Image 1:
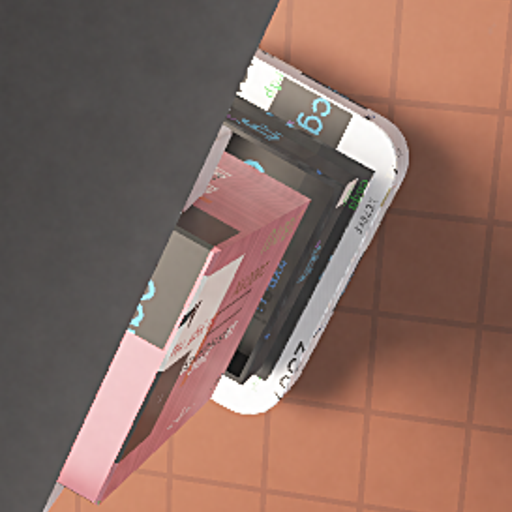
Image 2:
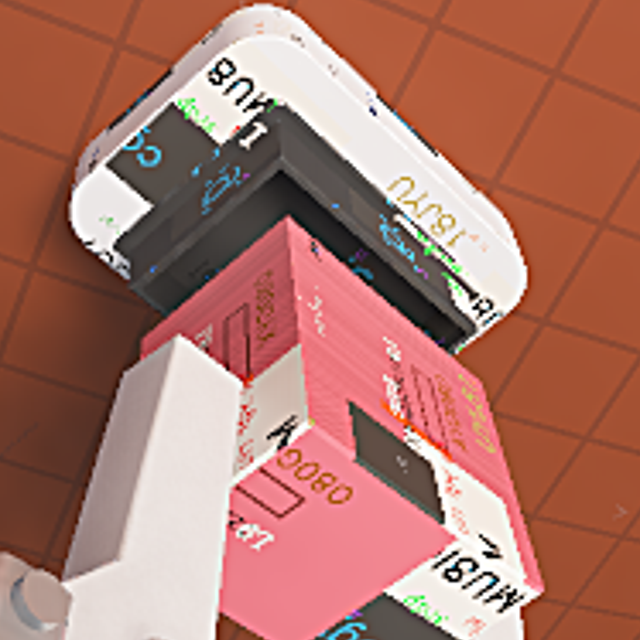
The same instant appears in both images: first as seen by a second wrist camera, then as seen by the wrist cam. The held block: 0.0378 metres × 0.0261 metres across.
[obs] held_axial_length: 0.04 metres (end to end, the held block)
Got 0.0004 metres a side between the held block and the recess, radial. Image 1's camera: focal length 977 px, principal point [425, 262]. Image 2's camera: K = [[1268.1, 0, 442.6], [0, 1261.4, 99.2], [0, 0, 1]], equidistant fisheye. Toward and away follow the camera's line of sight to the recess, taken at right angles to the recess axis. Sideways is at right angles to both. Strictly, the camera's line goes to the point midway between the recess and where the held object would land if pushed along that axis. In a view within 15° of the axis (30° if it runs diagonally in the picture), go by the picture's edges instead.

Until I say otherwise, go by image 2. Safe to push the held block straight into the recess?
Yes. It's lined up and straight, so guide it straight in.
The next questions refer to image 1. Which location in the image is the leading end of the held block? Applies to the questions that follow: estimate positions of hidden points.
[190, 261]
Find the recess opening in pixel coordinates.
[217, 248]
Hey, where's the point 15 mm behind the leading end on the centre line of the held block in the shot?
[150, 283]
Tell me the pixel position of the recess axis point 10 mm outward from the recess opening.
[195, 260]
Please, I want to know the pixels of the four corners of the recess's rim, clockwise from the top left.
[194, 110], [335, 188], [238, 378], [107, 303]
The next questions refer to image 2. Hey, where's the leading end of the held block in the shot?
[315, 360]
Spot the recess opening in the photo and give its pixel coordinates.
[307, 313]
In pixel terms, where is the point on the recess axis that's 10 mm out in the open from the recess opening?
[313, 355]
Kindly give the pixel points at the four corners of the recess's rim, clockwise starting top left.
[140, 289], [281, 168], [468, 333], [332, 438]
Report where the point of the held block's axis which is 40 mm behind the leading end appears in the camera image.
[344, 578]
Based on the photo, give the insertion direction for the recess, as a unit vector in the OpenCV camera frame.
[-0.16, -0.42, 0.89]
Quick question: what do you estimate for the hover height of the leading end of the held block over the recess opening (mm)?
11.4 mm
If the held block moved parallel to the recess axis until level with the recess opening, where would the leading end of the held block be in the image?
[309, 312]
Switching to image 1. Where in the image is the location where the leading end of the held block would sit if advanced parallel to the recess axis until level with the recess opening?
[215, 247]
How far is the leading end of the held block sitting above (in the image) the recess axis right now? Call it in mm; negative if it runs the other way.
+0.2
